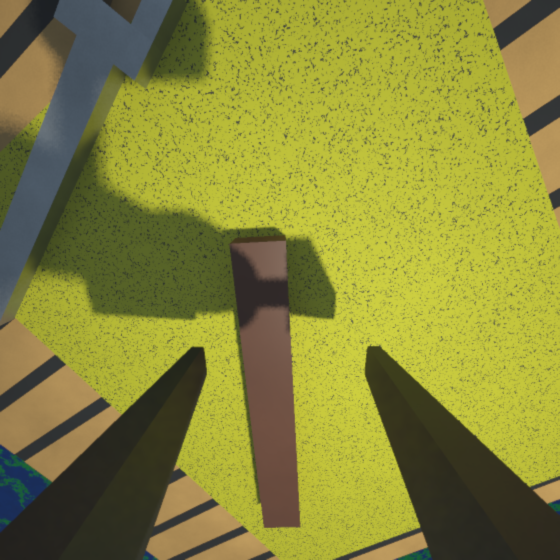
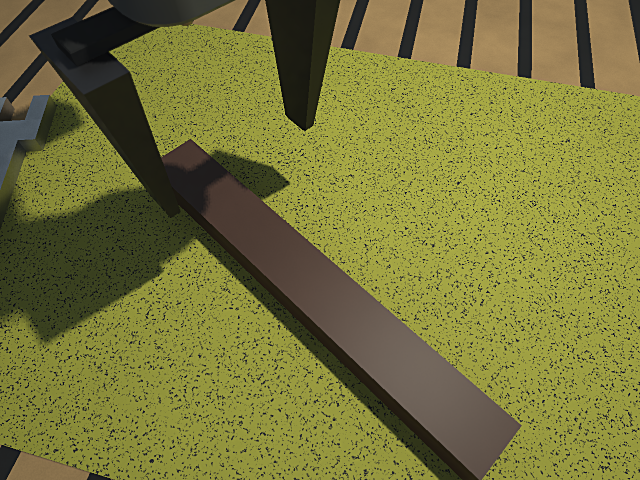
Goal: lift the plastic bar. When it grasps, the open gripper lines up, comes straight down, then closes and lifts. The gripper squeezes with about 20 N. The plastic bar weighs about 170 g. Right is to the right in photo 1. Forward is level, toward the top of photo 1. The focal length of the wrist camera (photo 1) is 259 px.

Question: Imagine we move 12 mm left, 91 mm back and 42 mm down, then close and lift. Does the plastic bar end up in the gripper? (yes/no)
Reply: yes
